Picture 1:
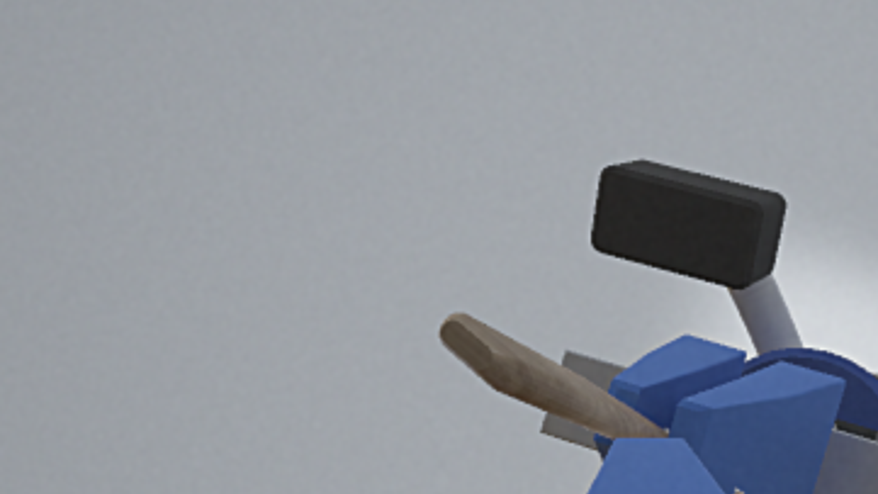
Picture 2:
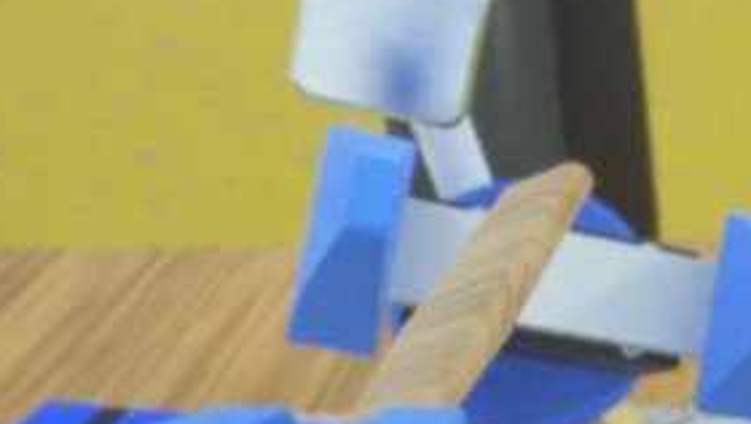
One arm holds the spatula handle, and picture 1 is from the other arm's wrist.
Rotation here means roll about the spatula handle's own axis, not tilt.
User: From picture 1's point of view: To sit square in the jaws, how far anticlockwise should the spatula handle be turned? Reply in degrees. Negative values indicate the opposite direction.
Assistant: 22
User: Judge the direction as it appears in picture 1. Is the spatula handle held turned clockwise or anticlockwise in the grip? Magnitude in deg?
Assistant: 22 degrees clockwise
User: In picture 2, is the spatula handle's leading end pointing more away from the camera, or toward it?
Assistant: away
